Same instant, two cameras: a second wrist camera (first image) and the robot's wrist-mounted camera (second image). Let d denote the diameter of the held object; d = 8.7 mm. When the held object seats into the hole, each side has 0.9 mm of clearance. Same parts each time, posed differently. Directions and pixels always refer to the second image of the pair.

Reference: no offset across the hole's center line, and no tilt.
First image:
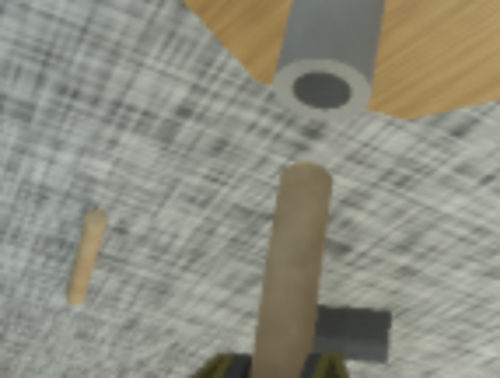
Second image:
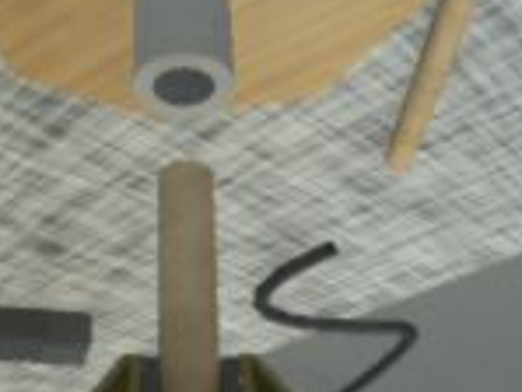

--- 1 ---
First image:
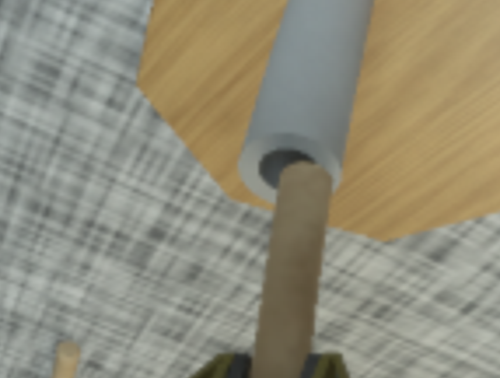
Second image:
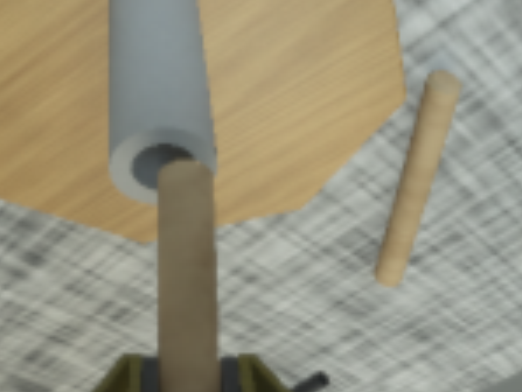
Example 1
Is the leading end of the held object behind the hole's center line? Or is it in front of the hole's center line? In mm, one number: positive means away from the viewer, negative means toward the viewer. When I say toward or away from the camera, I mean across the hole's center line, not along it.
-0.1

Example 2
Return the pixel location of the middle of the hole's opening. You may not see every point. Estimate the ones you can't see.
(163, 167)

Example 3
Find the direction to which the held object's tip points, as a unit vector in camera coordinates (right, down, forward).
[0.00, -0.94, 0.34]

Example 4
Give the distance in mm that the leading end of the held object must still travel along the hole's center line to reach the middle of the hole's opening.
0.7 mm

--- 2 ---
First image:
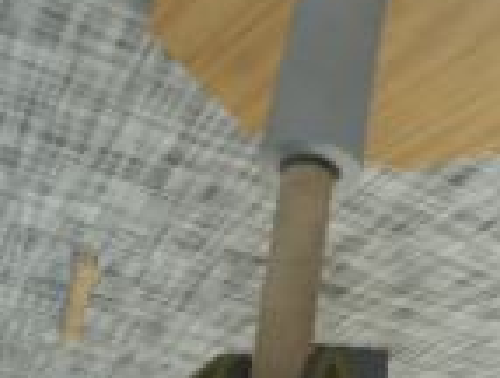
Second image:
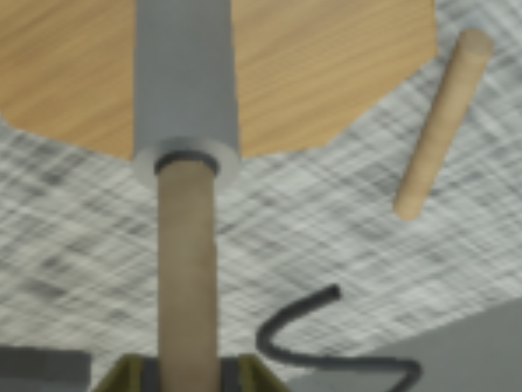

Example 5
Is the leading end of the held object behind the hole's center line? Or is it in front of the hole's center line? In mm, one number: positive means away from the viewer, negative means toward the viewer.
0.1

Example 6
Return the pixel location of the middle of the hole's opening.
(186, 168)

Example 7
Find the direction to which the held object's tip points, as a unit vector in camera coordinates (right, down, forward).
[0.00, -0.94, 0.34]

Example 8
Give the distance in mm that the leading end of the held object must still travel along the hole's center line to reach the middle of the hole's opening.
0.2 mm

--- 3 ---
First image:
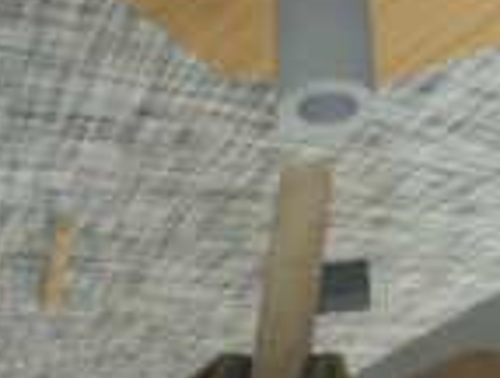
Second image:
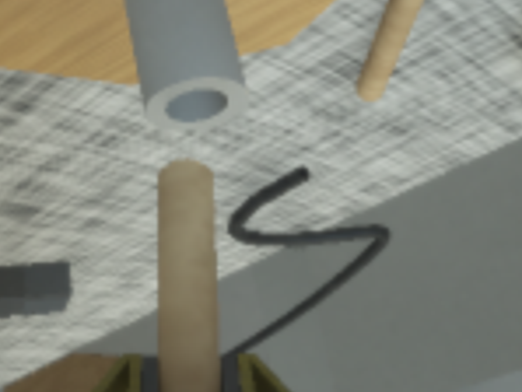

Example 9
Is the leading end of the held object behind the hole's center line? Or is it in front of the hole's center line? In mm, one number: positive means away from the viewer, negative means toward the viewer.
-0.8

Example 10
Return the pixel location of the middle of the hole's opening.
(196, 105)

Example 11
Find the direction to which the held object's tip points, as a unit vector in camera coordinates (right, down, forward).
[0.00, -0.94, 0.34]

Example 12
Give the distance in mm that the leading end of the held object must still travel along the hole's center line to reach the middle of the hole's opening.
11.3 mm

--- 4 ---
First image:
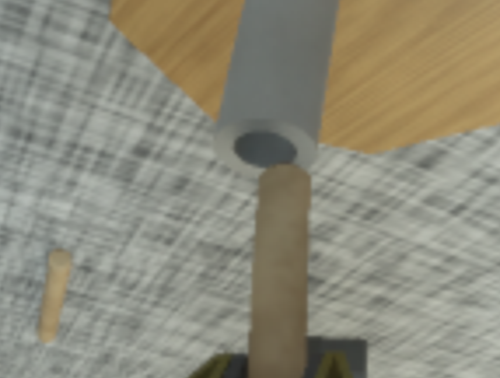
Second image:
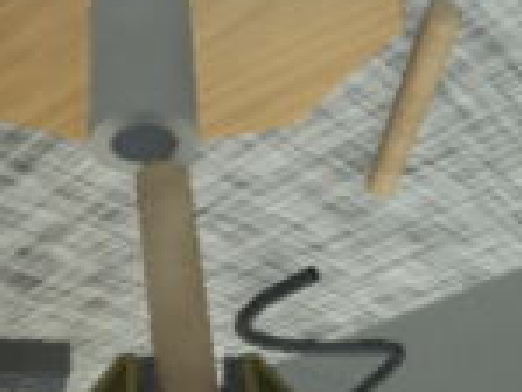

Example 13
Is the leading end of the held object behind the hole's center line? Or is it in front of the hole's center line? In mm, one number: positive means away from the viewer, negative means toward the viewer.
4.2

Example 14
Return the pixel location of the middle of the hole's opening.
(144, 144)

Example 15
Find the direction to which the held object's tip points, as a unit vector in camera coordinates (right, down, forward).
[-0.10, -0.94, 0.33]

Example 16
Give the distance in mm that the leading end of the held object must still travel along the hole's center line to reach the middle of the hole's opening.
2.0 mm
